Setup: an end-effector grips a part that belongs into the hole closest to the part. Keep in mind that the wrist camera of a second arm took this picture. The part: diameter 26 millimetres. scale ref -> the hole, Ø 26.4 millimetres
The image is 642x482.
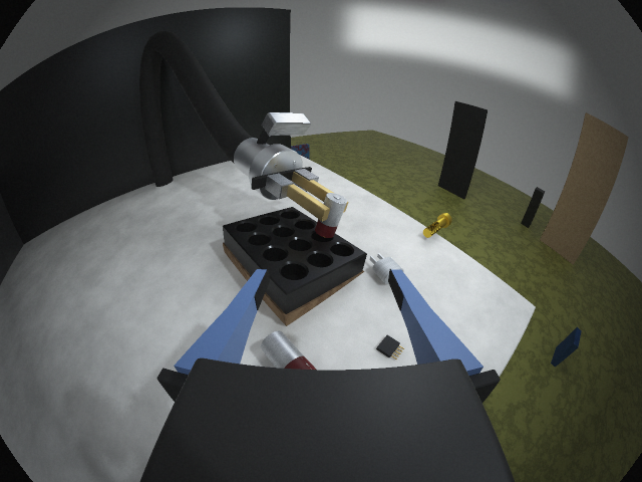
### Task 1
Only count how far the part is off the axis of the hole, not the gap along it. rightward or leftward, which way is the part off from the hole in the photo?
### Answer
rightward
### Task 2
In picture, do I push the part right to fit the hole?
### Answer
No
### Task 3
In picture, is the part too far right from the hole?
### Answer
Yes
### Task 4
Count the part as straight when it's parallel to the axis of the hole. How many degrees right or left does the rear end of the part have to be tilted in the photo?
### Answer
10° left.
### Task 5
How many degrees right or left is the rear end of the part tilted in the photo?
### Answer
10° right.
